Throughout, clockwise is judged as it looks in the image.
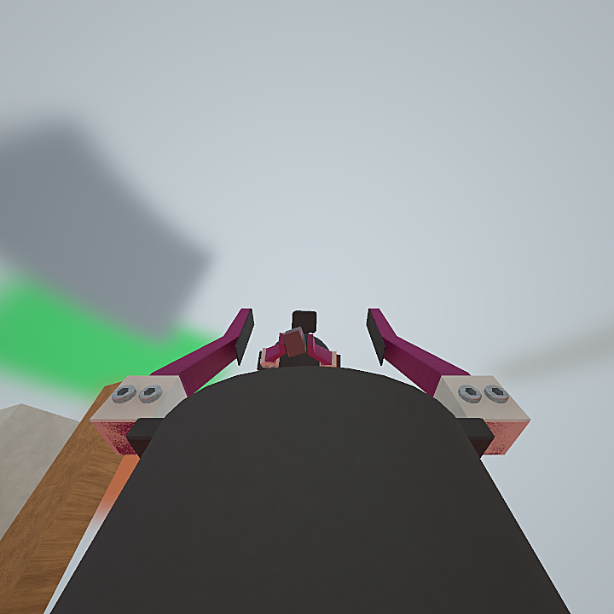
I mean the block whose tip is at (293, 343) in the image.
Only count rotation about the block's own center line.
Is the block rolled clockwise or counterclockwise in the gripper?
Counterclockwise
